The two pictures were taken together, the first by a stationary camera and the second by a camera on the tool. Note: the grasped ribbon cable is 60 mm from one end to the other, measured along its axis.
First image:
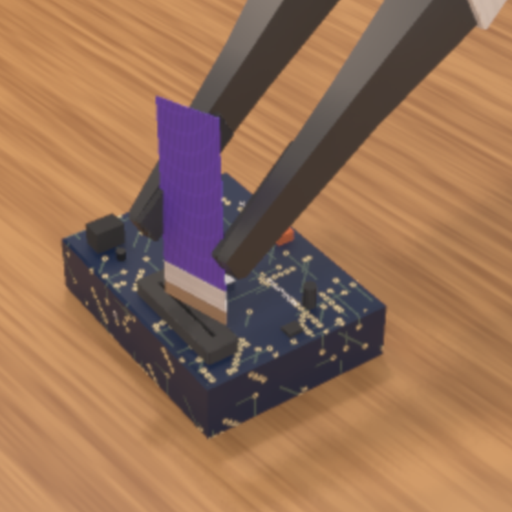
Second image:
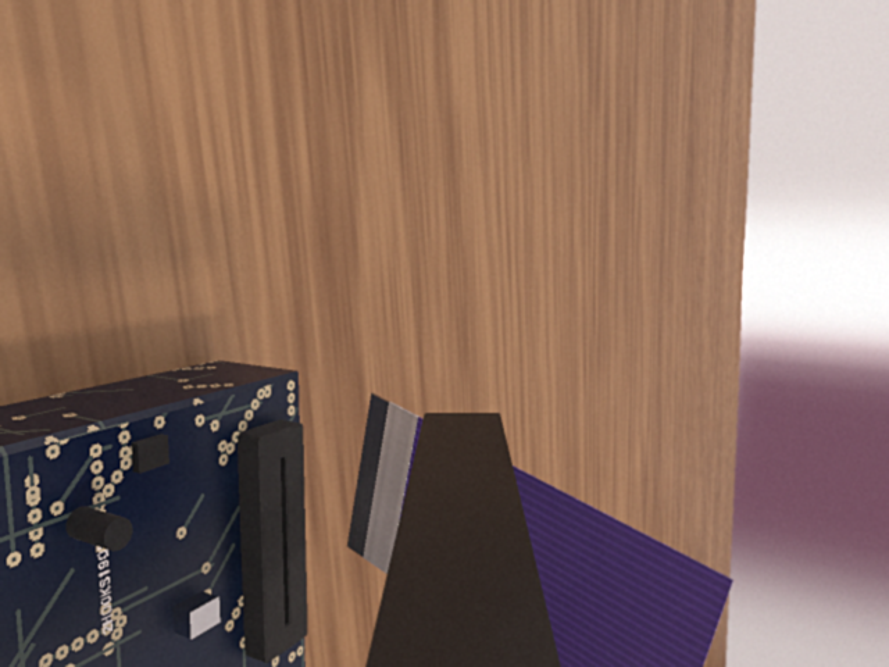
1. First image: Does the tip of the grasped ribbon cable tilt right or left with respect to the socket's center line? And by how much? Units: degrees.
1° right
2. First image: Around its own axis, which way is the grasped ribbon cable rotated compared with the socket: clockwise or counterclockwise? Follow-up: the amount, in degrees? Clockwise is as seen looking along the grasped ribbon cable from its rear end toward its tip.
3° counterclockwise
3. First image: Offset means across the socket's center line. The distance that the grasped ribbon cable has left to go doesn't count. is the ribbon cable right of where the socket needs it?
yes
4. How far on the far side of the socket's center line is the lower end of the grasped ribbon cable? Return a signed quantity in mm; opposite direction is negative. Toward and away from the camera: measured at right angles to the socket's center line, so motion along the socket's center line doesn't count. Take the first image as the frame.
-13.8
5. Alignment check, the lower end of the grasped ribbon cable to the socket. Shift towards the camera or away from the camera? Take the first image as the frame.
away
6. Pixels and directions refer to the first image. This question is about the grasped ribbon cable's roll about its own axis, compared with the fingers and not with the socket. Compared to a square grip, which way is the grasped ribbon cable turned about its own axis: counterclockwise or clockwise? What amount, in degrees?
10° clockwise
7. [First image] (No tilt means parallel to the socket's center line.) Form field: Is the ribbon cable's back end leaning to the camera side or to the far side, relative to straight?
The back end leans 16° to the far side.
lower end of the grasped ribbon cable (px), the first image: [195, 308]
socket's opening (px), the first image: [186, 308]
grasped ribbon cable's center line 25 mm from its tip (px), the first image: [191, 226]
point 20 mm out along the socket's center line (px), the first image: [184, 255]
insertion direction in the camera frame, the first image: [0.05, 0.78, 0.62]
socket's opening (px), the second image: [286, 542]
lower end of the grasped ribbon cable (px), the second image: [359, 472]
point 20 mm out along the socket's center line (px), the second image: [382, 569]
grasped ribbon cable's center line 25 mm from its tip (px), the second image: [478, 544]
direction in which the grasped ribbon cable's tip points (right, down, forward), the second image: [-0.77, -0.33, 0.55]
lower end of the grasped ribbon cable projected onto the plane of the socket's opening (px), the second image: [303, 460]
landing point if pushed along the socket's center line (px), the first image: [196, 339]
